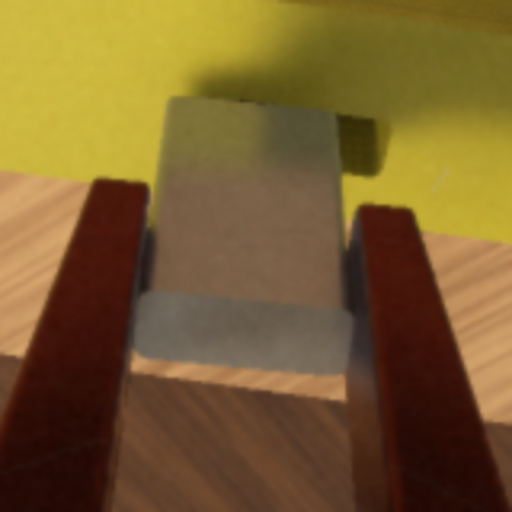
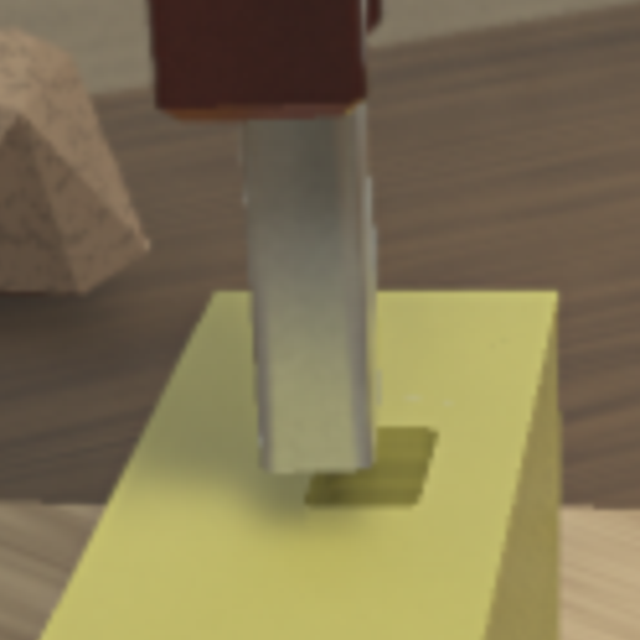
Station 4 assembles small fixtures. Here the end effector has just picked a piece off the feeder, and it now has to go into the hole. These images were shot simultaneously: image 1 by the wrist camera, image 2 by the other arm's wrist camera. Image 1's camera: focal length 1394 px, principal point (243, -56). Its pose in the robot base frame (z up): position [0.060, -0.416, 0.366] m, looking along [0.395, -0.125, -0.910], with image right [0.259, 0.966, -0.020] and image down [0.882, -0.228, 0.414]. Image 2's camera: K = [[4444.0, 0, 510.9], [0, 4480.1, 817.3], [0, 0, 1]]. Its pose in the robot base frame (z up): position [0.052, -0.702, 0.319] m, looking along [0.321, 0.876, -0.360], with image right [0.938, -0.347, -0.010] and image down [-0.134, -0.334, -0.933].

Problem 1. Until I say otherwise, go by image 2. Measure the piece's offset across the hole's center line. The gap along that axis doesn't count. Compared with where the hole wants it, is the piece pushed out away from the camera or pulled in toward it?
Pulled in
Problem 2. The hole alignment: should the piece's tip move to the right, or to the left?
right
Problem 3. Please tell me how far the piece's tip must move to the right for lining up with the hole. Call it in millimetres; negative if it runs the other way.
3.2
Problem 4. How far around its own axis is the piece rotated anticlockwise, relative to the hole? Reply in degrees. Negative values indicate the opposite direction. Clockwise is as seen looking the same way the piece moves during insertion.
3
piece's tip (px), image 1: (249, 132)
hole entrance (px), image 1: (304, 138)
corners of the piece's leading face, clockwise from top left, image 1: (166, 94), (338, 111), (330, 168), (160, 152)
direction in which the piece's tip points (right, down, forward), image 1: [0.02, -0.38, 0.92]
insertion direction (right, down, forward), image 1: [0.02, -0.41, 0.91]
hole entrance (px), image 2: (372, 466)
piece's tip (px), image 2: (322, 430)
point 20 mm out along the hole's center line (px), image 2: (366, 166)
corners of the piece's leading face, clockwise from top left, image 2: (276, 393), (382, 389), (372, 469), (259, 473)
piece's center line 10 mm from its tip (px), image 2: (313, 277)
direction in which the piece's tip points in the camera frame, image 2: [0.04, 0.93, 0.36]
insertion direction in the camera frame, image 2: [0.01, 0.93, 0.36]
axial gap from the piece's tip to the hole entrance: 4.3 mm
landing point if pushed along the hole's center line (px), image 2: (324, 494)
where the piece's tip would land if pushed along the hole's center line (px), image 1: (249, 110)
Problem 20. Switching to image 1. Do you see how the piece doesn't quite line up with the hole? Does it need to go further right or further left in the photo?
It needs to go further right.
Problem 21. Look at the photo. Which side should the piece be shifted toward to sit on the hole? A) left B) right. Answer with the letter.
B
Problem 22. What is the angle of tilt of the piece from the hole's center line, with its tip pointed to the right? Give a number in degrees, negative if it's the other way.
0
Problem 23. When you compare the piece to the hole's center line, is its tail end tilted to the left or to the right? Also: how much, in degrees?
0 deg
